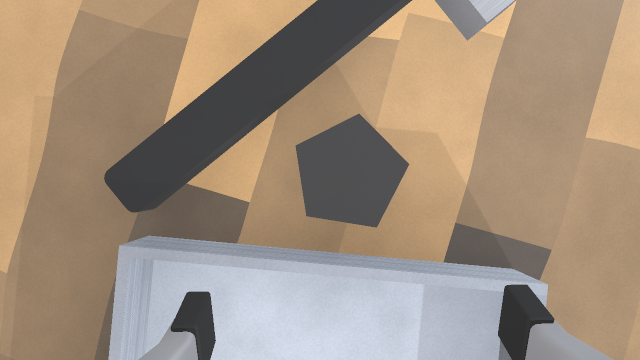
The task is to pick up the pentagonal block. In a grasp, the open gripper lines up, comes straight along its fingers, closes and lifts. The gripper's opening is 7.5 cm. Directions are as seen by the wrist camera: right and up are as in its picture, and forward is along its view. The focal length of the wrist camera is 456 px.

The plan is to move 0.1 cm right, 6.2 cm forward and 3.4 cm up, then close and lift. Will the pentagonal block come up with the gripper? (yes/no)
yes

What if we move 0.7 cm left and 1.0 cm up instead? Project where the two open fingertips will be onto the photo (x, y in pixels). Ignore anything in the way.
(186, 279) and (473, 273)

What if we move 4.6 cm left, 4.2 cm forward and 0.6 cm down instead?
(110, 297) and (322, 293)

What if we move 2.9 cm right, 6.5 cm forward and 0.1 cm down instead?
(322, 269) and (507, 265)

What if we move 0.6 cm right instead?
(235, 316) and (521, 310)

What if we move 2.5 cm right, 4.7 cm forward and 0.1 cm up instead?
(312, 275) and (517, 270)

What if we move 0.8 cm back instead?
(205, 326) and (513, 319)
